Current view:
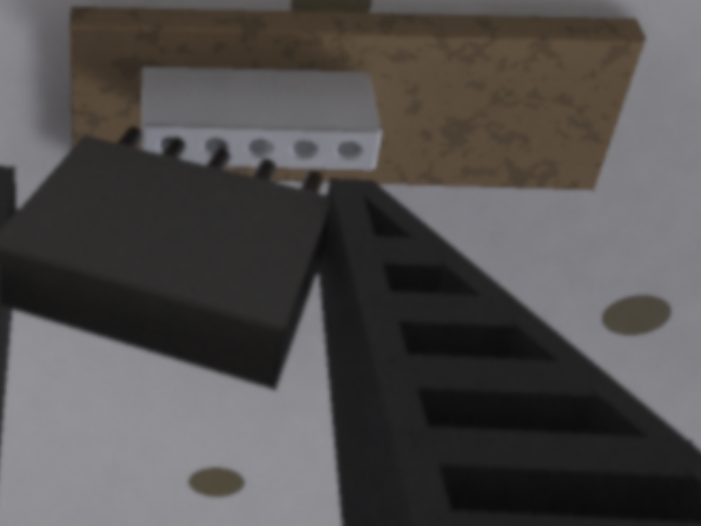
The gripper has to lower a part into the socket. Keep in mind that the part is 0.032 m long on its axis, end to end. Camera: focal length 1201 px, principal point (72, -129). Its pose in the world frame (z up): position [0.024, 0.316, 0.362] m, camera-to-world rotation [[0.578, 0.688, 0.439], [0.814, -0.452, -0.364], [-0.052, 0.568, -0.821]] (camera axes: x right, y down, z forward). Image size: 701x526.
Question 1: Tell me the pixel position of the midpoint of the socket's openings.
(259, 148)

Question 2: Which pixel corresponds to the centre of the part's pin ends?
(222, 155)

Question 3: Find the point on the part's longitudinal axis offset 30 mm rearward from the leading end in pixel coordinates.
(135, 300)

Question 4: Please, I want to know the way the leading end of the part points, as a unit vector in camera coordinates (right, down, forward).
[0.36, -0.20, 0.91]

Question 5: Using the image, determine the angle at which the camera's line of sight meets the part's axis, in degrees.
29.0°

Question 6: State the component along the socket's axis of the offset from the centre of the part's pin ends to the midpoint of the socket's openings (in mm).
5.2 mm

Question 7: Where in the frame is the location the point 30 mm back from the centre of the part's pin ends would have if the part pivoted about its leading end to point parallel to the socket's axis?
(239, 412)

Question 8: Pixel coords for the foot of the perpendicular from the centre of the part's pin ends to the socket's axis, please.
(263, 184)

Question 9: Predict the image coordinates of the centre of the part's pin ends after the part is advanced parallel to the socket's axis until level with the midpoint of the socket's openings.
(219, 120)

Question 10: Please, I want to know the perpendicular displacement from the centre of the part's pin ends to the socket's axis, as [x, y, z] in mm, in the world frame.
[6.4, 1.5, 0.0]

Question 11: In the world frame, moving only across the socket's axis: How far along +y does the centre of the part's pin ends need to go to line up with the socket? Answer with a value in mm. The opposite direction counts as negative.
1.5

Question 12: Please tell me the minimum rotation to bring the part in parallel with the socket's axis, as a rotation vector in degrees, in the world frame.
[-3, 28, 0]

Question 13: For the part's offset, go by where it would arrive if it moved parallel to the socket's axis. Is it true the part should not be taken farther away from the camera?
No

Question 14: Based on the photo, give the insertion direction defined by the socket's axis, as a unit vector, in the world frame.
[0.00, 0.00, -1.00]

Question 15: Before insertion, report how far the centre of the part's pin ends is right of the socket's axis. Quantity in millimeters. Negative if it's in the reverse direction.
-4.2

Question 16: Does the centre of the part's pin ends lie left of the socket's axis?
yes

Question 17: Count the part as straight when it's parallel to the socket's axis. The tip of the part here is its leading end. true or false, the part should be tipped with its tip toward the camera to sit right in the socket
true

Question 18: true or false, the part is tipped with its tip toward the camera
false

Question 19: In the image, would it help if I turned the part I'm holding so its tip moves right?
No

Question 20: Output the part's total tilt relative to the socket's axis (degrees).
28.2°
